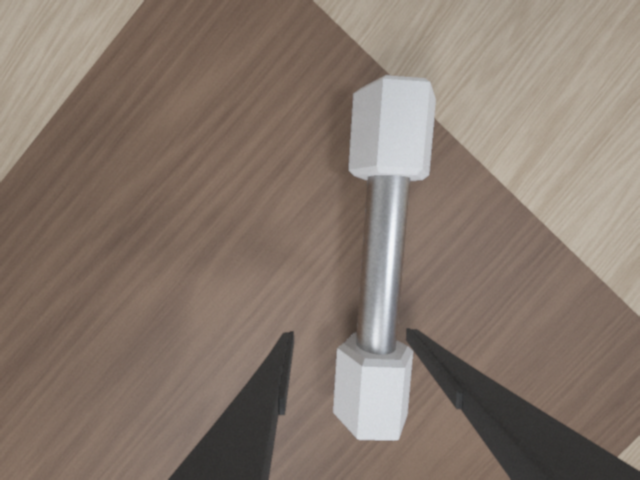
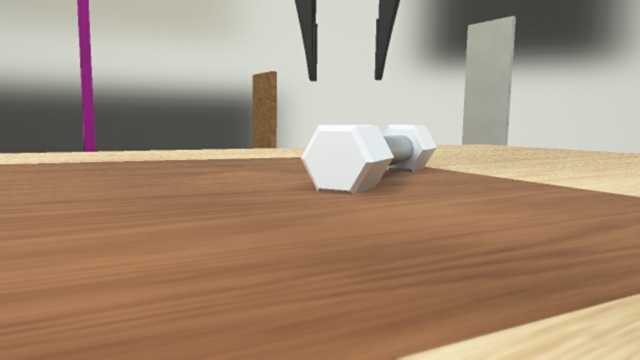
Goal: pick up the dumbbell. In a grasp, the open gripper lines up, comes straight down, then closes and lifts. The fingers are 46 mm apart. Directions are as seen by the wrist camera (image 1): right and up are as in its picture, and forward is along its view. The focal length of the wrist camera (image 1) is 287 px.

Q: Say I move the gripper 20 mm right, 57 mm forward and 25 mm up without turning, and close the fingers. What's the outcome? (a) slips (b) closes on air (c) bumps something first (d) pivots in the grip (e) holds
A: e
